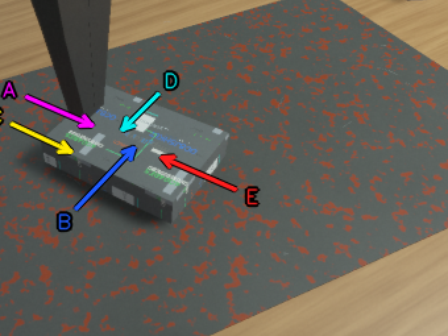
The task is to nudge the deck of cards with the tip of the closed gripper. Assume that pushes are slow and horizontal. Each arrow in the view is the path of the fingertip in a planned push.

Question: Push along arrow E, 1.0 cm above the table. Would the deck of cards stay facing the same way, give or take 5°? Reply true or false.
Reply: true
